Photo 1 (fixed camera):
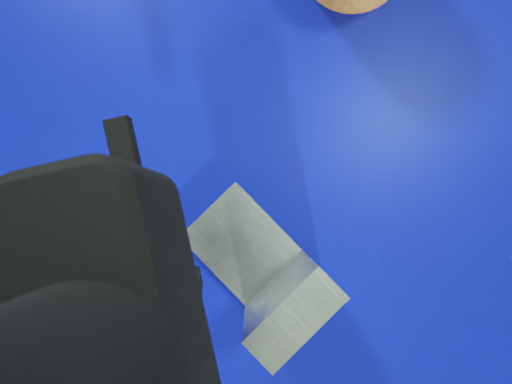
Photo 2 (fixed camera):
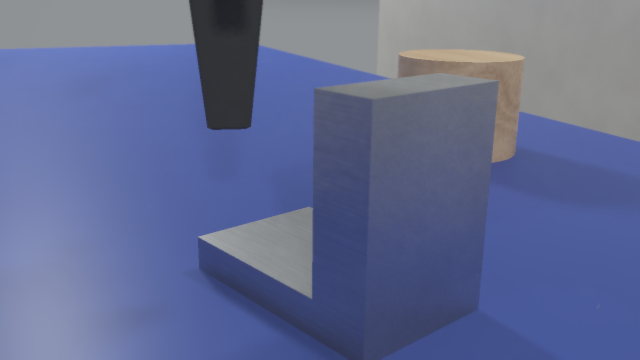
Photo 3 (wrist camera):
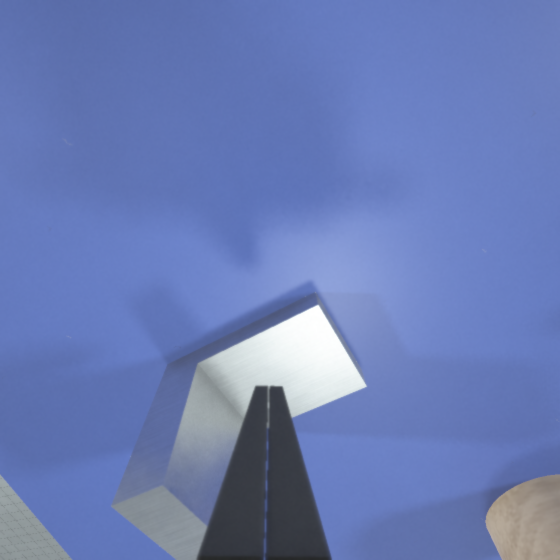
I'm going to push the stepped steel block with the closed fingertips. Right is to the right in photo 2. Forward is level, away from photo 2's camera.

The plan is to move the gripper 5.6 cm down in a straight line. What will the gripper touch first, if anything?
The stepped steel block
